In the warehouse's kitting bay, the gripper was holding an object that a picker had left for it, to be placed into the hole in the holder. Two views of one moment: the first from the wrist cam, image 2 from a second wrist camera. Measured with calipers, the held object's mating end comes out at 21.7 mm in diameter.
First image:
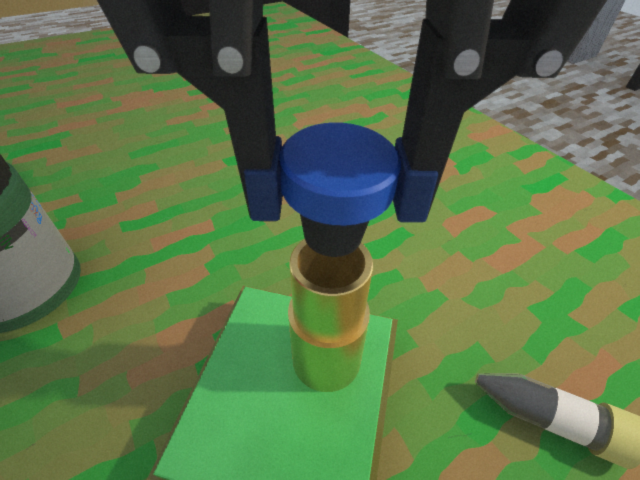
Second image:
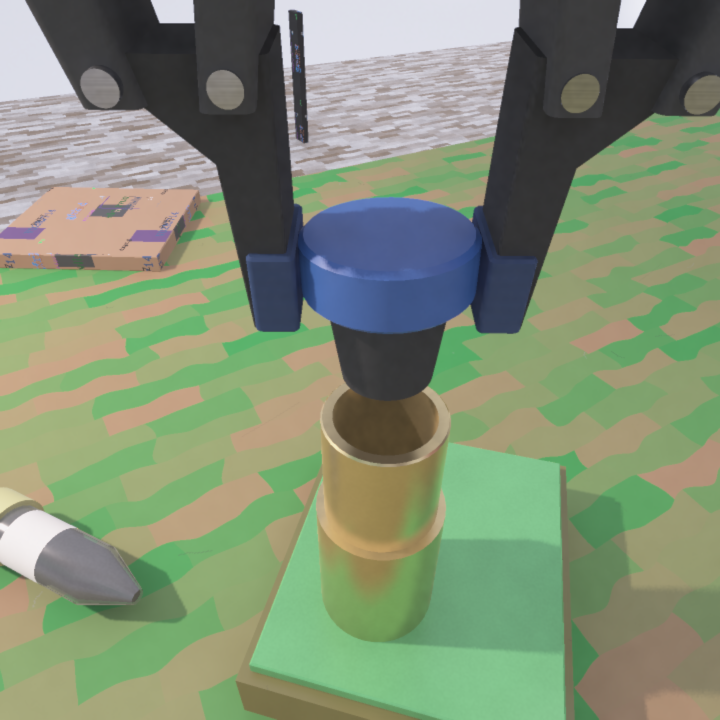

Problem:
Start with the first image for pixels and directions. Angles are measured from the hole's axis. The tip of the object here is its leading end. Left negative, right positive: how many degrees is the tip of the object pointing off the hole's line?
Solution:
-2°
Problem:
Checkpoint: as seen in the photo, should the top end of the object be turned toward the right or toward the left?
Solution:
left
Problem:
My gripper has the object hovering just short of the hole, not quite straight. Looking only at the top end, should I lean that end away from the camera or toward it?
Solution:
Away from the camera.
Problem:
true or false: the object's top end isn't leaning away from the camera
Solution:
true
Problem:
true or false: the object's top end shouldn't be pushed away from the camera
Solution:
false
